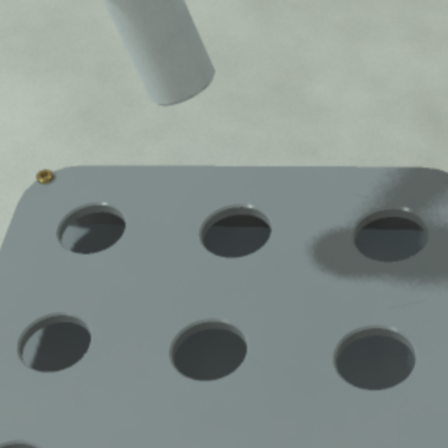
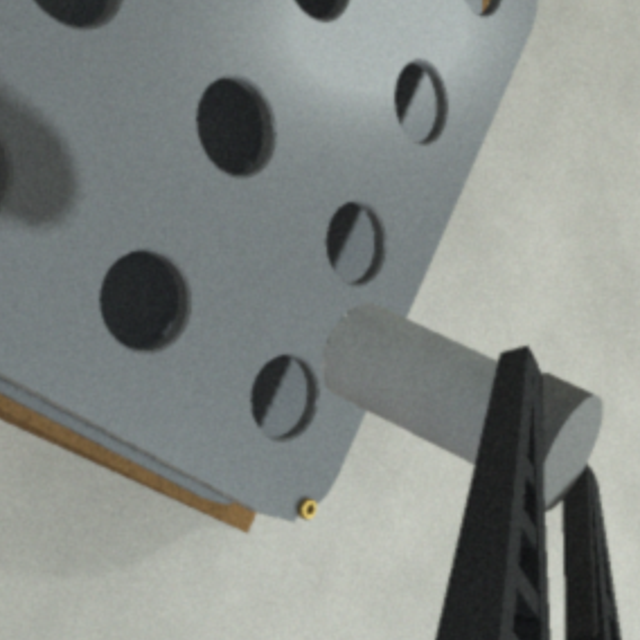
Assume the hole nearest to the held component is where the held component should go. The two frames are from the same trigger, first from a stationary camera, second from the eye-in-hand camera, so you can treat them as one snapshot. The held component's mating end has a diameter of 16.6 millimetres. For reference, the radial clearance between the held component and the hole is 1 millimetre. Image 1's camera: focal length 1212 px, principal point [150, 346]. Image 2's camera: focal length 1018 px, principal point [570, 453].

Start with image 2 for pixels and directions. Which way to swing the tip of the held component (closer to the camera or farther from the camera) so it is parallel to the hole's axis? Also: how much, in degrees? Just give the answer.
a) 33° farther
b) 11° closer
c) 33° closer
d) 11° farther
d
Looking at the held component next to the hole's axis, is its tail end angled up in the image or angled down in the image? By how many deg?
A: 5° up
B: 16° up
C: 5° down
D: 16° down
D
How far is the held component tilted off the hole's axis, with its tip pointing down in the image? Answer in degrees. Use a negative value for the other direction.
-16
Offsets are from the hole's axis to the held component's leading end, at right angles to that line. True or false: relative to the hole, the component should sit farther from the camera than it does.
False
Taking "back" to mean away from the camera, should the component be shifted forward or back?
forward
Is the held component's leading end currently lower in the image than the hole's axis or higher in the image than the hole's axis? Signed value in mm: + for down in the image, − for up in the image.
3.5
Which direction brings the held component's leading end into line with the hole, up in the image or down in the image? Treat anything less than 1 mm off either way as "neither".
up
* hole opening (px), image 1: [236, 230]
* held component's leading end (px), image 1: [184, 88]
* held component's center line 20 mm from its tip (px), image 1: [149, 12]
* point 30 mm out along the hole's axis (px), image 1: [219, 144]
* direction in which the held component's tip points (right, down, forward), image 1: [0.41, 0.74, 0.53]
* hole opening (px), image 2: [147, 301]
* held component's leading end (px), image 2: [351, 347]
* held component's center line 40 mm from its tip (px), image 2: [555, 446]
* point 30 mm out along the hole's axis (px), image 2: [259, 314]
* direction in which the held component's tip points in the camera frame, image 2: [-0.86, -0.42, 0.30]
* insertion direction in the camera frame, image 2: [-0.85, -0.15, 0.51]
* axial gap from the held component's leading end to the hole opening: 46.8 mm
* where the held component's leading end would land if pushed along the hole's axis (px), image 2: [170, 322]
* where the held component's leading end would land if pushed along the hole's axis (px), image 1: [213, 227]
